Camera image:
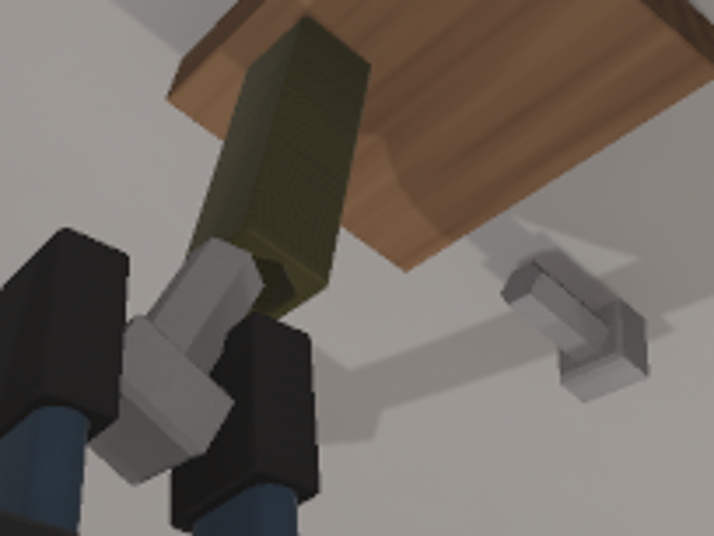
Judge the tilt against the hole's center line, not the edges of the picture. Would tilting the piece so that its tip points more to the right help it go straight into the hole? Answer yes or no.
no

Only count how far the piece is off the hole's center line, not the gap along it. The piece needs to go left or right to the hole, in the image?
Right

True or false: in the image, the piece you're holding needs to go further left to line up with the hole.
False

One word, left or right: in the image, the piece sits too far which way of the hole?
left

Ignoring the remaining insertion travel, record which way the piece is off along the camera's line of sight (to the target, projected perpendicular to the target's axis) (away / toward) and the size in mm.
Toward, 4.8 mm

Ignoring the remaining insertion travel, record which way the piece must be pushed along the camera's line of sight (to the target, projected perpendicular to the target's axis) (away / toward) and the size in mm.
Away, 4.8 mm
